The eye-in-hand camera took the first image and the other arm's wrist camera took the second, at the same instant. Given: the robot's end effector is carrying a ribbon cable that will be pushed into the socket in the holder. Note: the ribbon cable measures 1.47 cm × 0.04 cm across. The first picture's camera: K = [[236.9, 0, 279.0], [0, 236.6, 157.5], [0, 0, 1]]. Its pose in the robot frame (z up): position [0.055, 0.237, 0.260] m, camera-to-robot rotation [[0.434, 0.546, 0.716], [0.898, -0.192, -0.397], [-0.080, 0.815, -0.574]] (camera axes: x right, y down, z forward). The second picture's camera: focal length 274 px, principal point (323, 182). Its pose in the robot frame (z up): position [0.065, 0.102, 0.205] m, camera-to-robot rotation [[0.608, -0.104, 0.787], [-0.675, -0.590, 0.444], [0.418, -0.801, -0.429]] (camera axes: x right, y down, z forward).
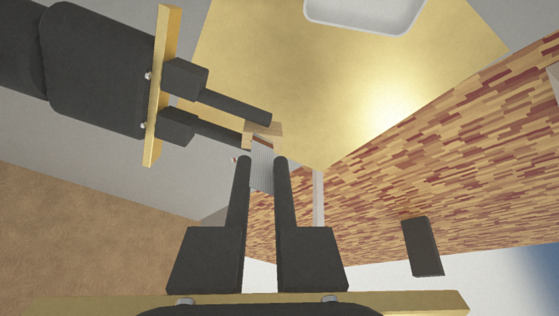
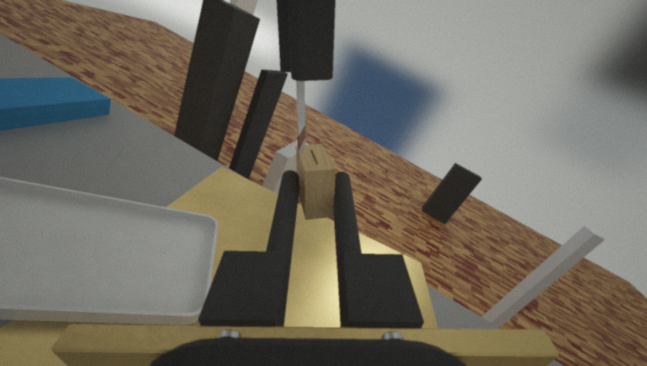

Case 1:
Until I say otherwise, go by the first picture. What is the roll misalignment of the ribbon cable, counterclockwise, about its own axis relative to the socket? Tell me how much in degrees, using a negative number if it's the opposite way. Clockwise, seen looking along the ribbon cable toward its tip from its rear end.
-20

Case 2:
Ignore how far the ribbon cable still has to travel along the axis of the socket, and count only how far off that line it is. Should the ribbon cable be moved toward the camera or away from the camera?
away from the camera

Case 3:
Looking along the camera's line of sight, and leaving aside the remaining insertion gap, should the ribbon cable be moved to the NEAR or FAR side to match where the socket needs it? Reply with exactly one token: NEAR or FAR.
FAR

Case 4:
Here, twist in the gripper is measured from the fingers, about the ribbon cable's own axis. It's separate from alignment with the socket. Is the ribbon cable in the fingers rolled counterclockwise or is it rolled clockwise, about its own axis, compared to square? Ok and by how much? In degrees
Clockwise, 26°
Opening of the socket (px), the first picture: (261, 142)
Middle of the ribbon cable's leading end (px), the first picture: (263, 137)
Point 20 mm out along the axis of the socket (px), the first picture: (261, 158)
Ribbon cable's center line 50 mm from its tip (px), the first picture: (261, 185)
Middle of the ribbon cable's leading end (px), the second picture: (302, 152)
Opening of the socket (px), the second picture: (314, 156)
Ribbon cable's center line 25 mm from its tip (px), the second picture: (300, 92)
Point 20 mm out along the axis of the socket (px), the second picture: (314, 110)
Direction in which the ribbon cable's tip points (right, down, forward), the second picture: [-0.02, 0.87, 0.50]
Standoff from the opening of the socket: 2.2 mm
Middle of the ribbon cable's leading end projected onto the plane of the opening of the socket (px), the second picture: (302, 157)
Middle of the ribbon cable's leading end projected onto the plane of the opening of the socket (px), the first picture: (263, 135)
